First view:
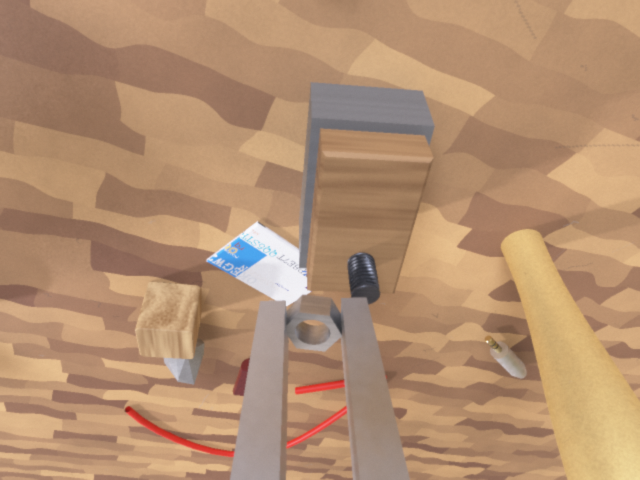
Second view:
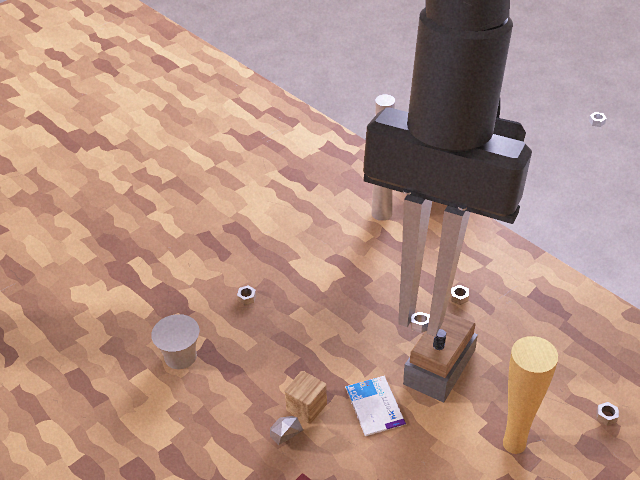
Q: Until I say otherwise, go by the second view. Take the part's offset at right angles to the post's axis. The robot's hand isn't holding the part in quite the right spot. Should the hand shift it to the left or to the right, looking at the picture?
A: It should shift it to the right.
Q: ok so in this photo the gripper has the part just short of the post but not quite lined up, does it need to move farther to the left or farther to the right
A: farther to the right
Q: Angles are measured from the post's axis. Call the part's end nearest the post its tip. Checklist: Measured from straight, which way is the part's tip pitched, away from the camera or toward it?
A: The tip is pitched 7.6° toward the camera.
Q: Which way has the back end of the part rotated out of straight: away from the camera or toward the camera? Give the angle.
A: Away from the camera, 7.6°
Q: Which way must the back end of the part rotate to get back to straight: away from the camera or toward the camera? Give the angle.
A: Toward the camera, 7.6°
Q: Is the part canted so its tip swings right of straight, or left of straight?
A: Right
